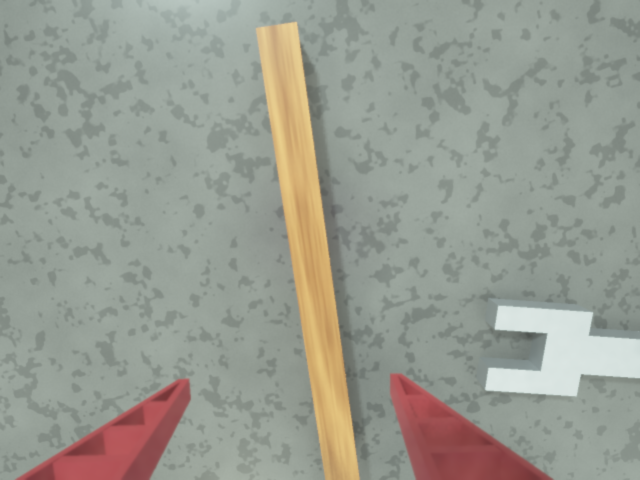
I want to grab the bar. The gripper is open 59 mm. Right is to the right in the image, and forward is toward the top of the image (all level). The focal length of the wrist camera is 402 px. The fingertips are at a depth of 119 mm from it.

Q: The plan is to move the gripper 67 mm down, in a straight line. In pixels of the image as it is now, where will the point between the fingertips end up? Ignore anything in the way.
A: [300, 309]

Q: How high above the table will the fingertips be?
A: 40 mm

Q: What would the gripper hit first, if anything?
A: Nothing
